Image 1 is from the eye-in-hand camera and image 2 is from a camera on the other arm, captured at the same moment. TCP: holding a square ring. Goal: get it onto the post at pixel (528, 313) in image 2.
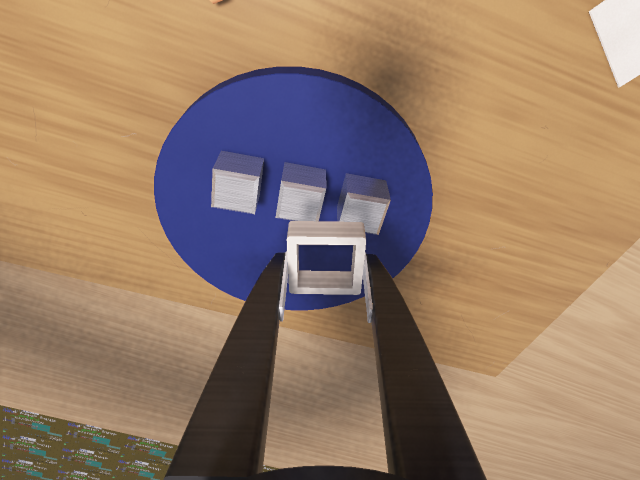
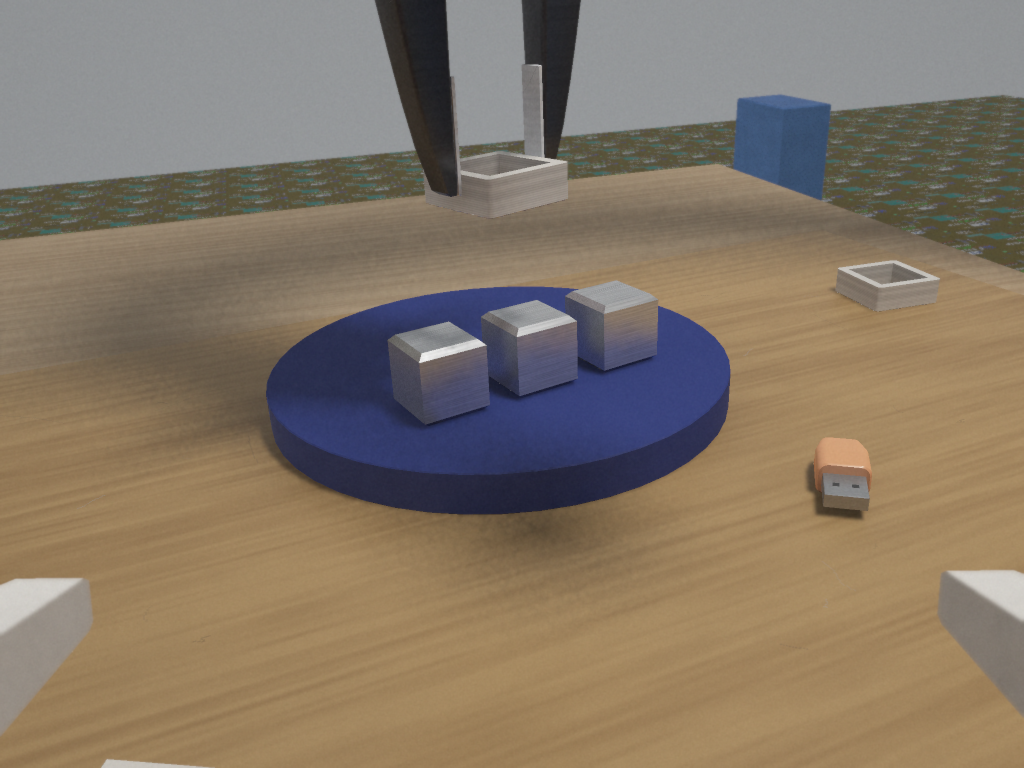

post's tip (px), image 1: [299, 205]
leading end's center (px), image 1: [325, 250]
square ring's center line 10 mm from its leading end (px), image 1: [325, 265]
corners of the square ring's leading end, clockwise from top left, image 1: [288, 220], [364, 221], [358, 277], [290, 276]
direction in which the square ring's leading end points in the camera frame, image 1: [0.01, -0.61, 0.80]
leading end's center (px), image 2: [496, 201]
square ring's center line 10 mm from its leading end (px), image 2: [494, 168]
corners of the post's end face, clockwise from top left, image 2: [488, 311], [536, 299], [568, 315], [518, 328]
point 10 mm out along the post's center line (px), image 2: [527, 285]
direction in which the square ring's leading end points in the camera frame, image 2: [0.04, 0.91, 0.42]
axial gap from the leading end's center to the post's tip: 41 mm
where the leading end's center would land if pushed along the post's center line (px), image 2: [503, 326]
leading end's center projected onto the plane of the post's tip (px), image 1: [325, 201]

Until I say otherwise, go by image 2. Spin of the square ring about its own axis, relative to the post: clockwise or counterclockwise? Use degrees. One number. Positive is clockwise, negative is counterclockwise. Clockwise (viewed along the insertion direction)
-10

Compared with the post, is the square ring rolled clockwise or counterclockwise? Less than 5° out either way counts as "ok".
counterclockwise

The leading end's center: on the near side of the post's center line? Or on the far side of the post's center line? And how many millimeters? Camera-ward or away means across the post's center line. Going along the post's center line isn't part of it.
near side, 11 mm

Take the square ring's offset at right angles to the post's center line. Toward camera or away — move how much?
11 mm away from the camera.

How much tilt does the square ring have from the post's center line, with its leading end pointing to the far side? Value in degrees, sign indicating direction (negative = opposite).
0
